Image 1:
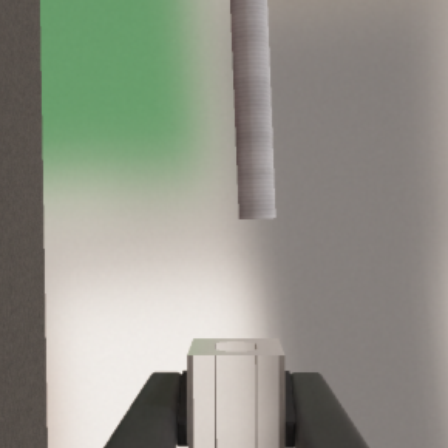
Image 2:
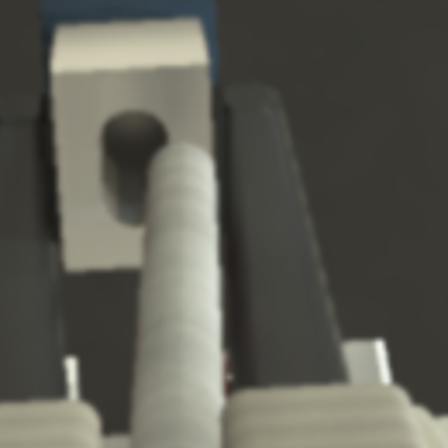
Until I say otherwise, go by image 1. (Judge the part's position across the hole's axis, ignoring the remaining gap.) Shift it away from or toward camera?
Toward

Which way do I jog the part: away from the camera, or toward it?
toward

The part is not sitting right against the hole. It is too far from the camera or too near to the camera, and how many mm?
Too far from the camera, by 2.5 mm.

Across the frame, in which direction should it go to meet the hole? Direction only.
left

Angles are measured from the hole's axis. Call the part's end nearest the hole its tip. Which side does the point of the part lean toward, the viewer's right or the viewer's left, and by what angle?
The viewer's right, 2°

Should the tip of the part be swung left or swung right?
It should be swung left.

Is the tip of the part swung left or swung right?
It's swung right.
